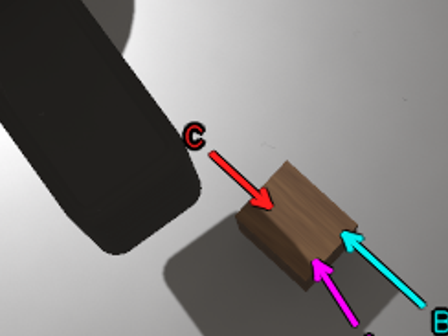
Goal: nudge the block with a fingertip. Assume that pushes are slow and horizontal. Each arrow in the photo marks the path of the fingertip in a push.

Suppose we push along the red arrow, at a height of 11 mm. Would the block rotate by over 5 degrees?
No
